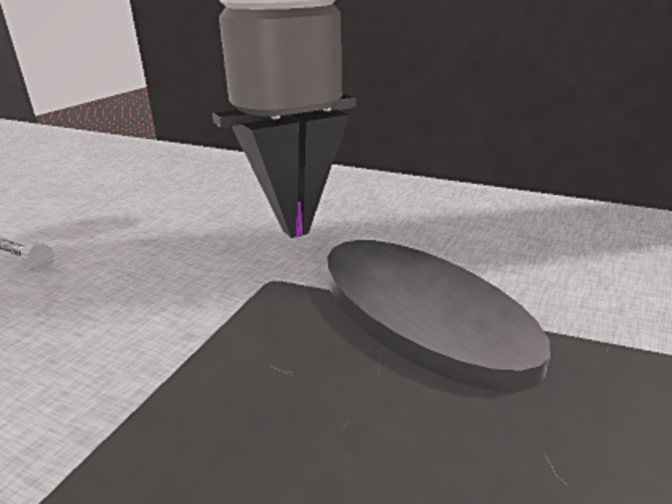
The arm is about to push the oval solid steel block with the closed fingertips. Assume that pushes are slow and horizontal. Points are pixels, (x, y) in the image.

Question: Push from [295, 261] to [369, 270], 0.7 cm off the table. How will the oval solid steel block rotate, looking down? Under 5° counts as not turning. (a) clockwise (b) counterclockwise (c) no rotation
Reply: a
